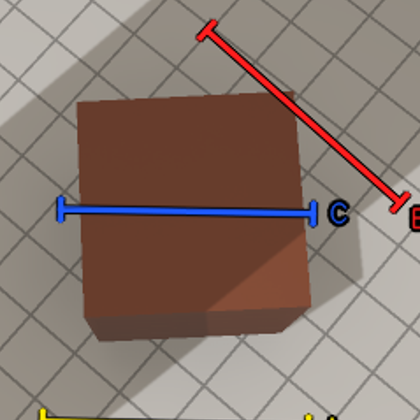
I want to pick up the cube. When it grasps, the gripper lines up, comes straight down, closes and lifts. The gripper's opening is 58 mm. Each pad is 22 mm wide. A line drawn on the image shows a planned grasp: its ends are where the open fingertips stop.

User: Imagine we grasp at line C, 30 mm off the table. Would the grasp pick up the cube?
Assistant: Yes.
